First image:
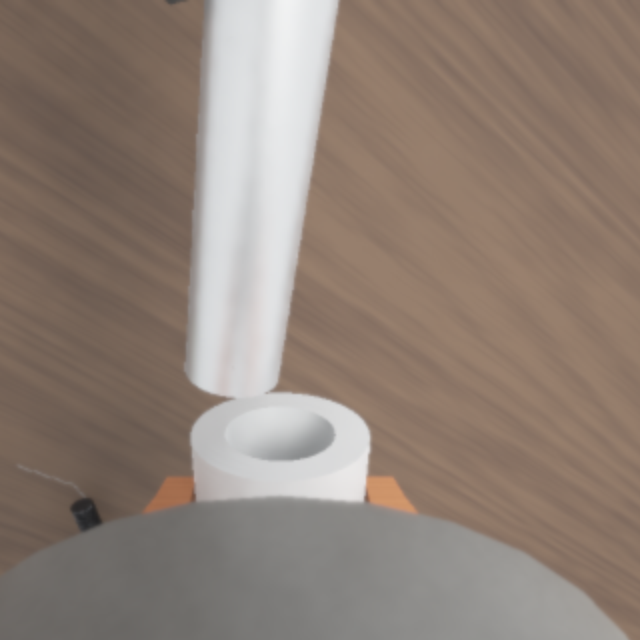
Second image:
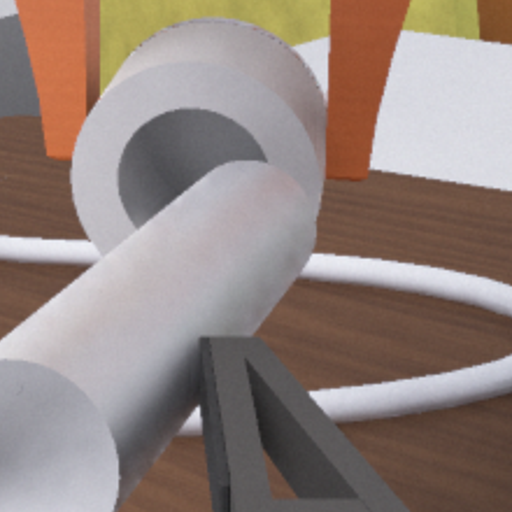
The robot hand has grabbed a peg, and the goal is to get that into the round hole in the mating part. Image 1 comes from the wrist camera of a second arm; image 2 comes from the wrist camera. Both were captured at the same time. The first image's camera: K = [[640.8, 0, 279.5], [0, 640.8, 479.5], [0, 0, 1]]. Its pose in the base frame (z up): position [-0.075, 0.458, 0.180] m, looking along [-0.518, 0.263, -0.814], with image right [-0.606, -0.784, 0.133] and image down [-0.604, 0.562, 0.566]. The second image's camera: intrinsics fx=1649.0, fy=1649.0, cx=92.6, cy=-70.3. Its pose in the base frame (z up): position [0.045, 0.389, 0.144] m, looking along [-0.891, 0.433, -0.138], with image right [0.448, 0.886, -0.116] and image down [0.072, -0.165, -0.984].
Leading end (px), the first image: (232, 371)
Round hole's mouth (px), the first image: (280, 432)
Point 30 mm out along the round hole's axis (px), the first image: (281, 255)
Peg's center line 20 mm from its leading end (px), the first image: (244, 253)
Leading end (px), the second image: (250, 225)
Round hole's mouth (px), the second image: (194, 183)
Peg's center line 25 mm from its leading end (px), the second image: (193, 283)
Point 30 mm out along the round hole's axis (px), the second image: (156, 276)
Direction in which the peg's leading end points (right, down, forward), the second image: [0.32, -0.07, 0.95]
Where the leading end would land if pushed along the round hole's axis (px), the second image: (259, 194)
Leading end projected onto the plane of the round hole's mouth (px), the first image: (234, 429)
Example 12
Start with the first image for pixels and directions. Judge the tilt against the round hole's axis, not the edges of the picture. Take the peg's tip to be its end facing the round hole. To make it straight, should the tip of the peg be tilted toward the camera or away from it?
The tip should be tilted 6° toward the camera.
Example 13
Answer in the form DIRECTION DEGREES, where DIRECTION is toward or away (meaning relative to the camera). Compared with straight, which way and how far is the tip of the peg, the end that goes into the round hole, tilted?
away 6
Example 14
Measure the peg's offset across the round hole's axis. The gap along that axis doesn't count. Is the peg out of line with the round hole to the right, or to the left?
left
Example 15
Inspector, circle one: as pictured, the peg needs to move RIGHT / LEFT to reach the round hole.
Right
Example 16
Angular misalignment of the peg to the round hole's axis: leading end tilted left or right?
Left
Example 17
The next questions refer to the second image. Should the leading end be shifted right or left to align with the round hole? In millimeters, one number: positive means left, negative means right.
8
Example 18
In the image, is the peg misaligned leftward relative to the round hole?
No
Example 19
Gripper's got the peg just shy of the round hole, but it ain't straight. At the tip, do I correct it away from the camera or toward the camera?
Toward
